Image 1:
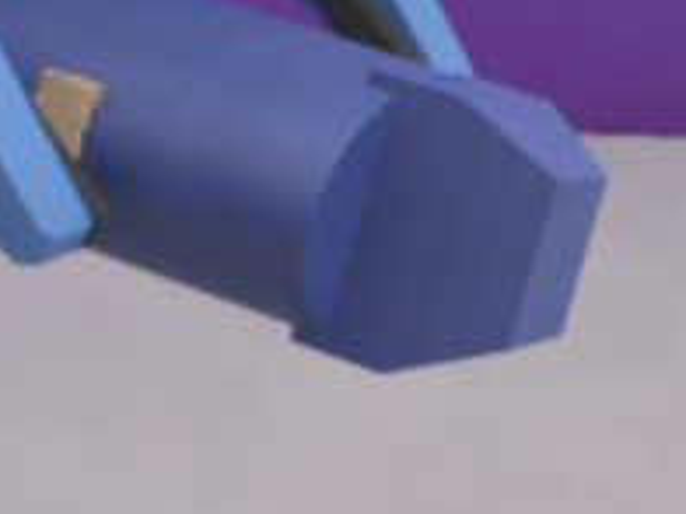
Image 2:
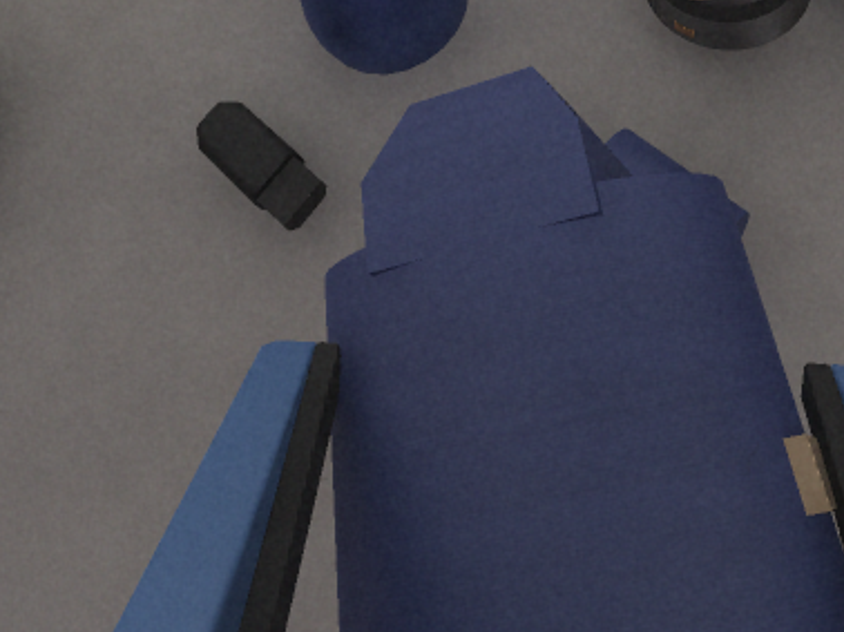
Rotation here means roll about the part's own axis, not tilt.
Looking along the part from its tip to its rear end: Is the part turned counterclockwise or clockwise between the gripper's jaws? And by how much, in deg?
Clockwise, 18°

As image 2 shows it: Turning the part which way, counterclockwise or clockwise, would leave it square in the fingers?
Clockwise

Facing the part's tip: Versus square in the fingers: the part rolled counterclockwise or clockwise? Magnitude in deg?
Clockwise, 18°
